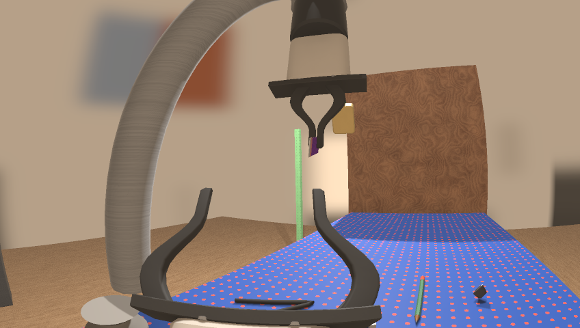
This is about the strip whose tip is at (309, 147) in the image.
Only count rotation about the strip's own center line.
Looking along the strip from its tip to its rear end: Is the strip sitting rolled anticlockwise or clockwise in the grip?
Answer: clockwise

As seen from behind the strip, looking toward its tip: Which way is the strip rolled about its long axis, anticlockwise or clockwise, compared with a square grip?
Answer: anticlockwise

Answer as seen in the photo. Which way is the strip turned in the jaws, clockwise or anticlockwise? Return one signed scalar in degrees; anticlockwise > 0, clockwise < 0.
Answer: -7

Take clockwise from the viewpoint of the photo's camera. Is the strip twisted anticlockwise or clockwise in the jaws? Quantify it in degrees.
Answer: 7 degrees clockwise
